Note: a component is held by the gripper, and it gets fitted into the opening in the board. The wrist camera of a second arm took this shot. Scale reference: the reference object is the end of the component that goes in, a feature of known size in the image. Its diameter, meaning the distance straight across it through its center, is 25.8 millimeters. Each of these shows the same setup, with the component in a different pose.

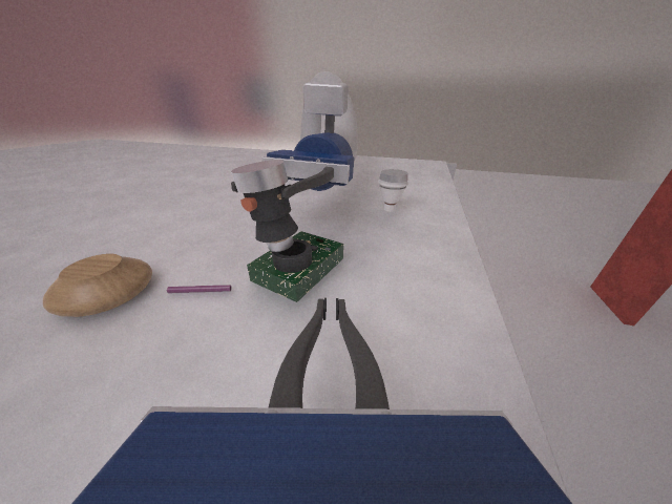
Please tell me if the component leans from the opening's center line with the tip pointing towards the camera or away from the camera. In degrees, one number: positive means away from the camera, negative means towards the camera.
-3
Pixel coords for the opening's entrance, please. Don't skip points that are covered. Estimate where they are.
(291,248)
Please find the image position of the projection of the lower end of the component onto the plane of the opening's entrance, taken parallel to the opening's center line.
(281,248)

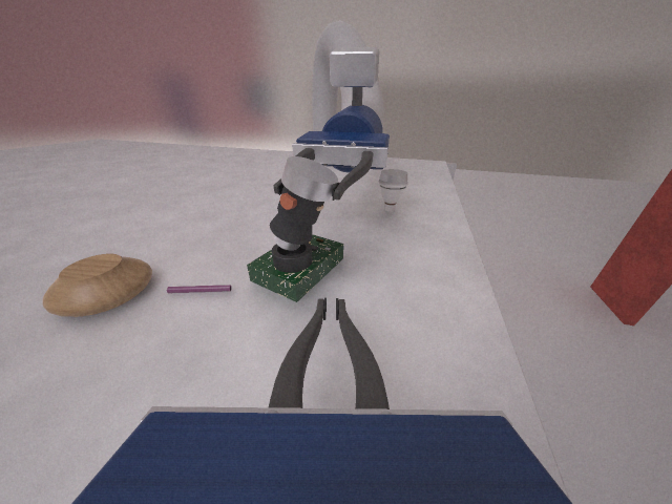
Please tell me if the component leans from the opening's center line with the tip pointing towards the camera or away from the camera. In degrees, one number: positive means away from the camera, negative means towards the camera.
10
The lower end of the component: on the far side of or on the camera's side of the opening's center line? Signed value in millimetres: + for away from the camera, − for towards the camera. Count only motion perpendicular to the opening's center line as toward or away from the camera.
-2.0
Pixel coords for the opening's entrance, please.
(291,248)
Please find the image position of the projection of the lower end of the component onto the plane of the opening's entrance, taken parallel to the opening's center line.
(288,249)
